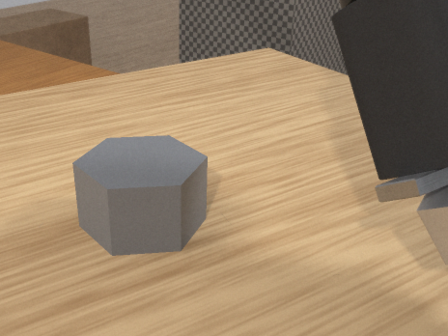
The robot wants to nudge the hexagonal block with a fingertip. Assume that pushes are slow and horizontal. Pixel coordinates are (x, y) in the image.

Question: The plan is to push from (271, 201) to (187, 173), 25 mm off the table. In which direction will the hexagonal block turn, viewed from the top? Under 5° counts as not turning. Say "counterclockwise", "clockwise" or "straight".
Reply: counterclockwise
